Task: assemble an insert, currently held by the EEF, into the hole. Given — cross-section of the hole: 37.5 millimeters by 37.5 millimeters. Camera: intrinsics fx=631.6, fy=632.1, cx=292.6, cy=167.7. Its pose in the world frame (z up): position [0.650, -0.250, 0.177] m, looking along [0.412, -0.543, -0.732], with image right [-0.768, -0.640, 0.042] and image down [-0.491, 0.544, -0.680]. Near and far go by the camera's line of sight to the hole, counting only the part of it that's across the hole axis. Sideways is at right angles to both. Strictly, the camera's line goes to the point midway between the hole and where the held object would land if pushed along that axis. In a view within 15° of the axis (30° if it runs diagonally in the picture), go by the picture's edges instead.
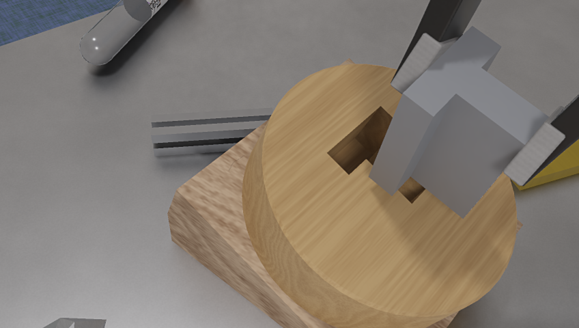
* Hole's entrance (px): (387, 160)
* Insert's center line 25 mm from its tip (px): (454, 145)
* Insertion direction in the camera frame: [-0.32, 0.46, 0.83]
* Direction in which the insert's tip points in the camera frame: [-0.07, 0.45, 0.89]
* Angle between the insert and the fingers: 34°
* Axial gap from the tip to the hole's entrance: 12 mm
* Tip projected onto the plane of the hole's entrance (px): (420, 189)

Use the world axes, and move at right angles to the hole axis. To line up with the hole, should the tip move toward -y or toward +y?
+y

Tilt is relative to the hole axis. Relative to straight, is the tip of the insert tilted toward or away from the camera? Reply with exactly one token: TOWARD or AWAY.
AWAY

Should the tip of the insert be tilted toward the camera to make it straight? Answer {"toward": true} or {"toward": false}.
{"toward": true}

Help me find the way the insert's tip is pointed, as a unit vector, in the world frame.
[0.20, -0.19, -0.96]

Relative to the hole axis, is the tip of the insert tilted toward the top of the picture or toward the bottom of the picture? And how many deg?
9° down

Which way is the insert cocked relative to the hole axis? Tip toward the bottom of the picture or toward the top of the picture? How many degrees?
9° down

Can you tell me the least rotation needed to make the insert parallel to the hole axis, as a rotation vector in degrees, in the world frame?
[10, -9, 4]

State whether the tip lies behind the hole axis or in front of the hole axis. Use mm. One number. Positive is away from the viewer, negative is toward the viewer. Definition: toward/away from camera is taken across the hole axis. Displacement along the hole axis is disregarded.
1
